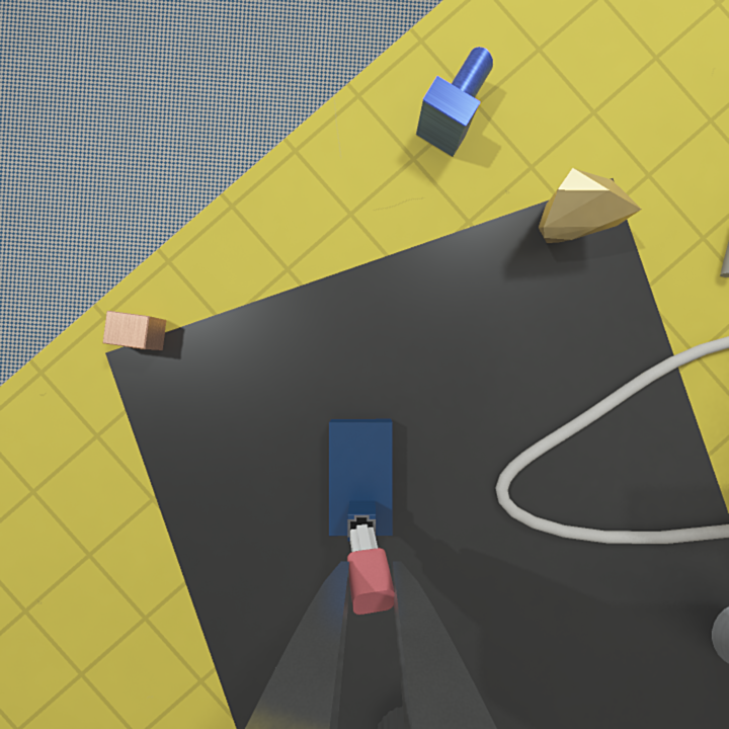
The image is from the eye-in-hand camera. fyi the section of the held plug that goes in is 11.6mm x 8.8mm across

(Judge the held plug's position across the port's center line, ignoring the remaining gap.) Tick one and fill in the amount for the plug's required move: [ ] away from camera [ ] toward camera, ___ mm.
Toward camera, 0.9 mm
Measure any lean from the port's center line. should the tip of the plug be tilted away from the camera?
yes
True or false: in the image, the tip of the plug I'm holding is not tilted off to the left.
False
